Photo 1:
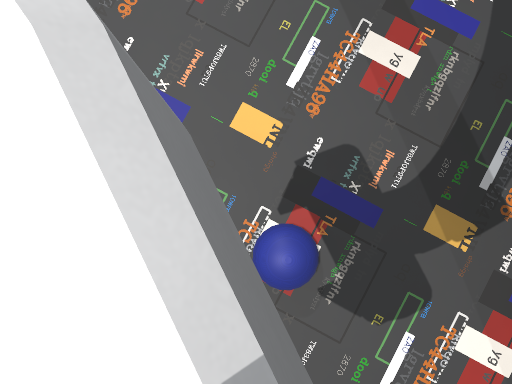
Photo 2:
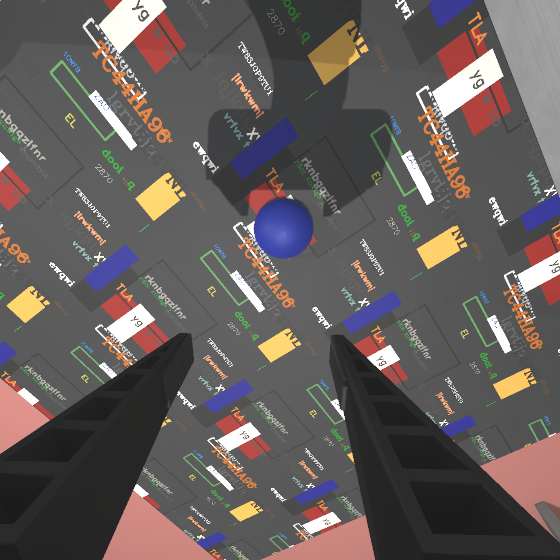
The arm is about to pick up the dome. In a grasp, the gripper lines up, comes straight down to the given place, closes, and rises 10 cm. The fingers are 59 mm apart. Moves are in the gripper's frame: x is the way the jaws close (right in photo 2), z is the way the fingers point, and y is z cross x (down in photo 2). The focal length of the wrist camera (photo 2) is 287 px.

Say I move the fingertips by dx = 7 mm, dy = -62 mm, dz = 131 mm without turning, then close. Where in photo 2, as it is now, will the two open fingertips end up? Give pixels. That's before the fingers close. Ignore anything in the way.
(244, 188) and (318, 188)

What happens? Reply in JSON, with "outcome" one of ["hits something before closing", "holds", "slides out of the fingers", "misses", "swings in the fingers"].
{"outcome": "misses"}

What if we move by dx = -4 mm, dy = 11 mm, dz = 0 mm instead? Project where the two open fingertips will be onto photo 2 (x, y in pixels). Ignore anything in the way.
(185, 368) and (318, 370)

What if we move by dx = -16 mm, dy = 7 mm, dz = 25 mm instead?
(177, 333) and (290, 334)

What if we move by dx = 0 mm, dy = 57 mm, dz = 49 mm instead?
(223, 382) and (313, 383)

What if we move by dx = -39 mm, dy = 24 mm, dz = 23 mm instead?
(137, 361) and (247, 362)

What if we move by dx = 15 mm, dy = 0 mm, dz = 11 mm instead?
(231, 334) and (358, 336)

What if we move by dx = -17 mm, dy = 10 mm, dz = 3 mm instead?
(160, 362) and (290, 364)

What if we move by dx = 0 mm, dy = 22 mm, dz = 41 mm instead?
(217, 342) and (317, 343)
